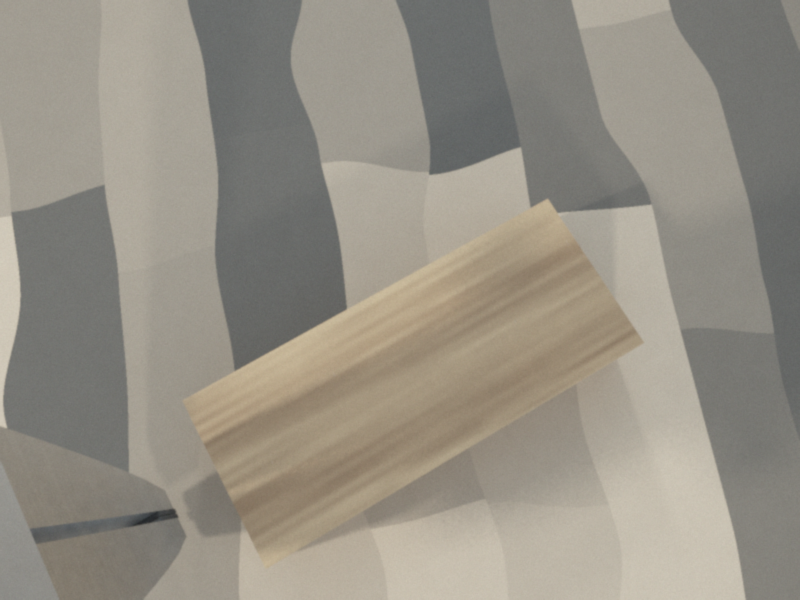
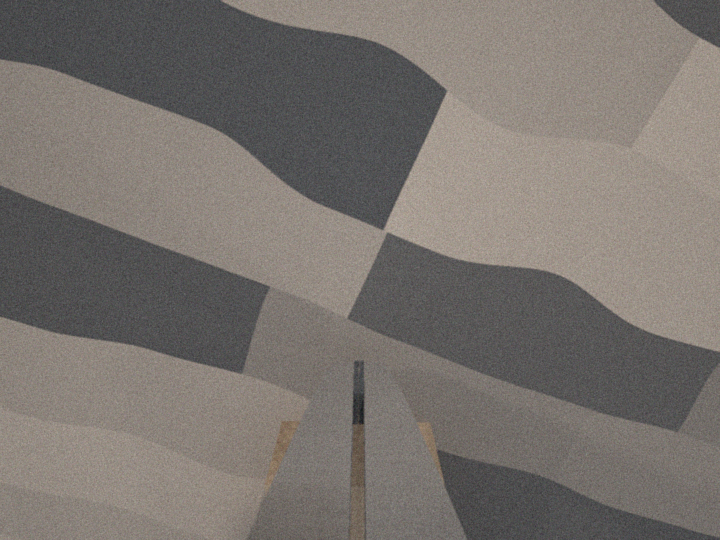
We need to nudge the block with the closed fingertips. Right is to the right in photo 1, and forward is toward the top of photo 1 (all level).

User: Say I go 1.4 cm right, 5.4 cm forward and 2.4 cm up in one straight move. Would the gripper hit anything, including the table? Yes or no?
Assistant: Yes
